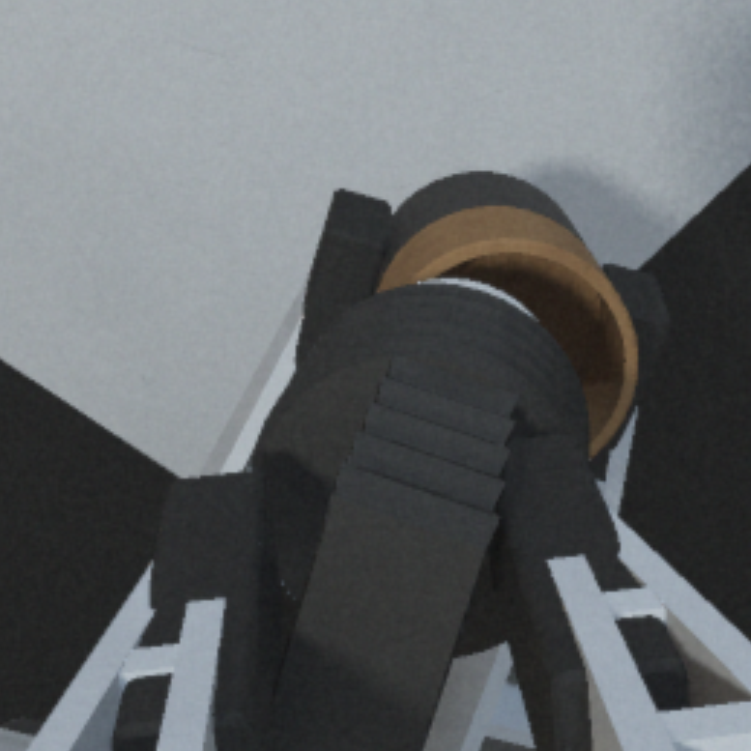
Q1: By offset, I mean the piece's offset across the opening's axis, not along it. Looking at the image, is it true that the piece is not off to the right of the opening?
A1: Yes
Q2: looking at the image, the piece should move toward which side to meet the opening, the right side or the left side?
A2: the right side
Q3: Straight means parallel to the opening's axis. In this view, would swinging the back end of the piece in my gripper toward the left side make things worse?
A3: Yes
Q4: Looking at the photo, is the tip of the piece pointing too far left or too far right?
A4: It's pointing too far right.
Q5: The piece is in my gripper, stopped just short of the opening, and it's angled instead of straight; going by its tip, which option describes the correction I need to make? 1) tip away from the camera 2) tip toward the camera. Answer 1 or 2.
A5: 2
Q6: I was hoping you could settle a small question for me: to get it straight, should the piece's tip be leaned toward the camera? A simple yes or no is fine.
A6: Yes
